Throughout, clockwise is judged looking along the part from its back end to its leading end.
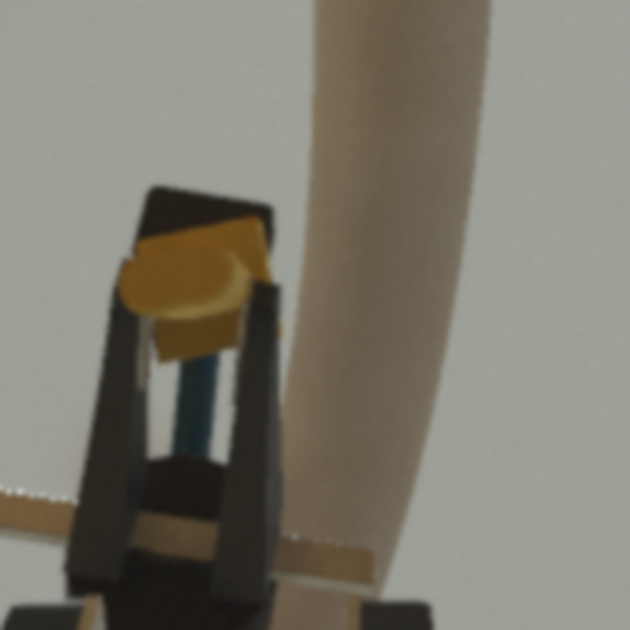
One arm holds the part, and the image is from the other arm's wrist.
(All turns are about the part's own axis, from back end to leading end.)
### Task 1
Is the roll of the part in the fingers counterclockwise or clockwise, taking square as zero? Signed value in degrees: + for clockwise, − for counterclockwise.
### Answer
+22
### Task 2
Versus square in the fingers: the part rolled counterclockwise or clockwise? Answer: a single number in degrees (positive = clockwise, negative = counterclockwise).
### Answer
+22
